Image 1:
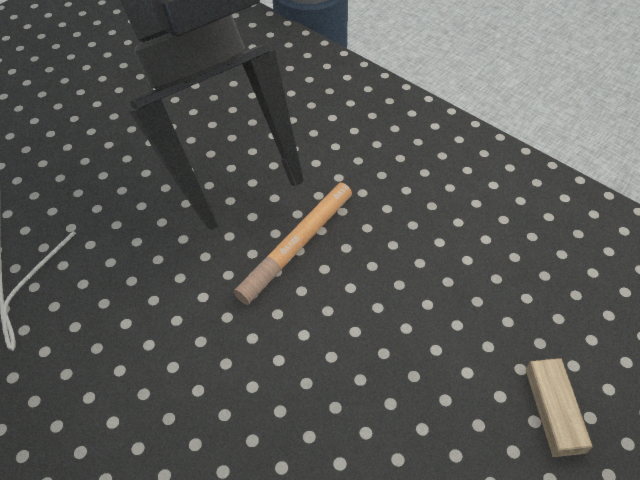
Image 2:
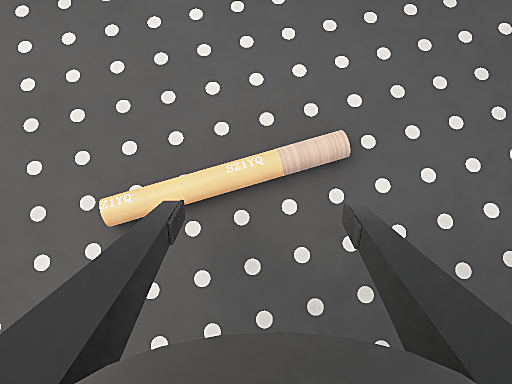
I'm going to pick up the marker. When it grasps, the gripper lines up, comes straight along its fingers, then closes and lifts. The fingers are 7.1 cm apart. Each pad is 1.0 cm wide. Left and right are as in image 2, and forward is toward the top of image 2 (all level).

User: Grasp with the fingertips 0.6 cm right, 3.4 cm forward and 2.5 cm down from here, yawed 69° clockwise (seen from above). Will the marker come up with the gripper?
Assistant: No
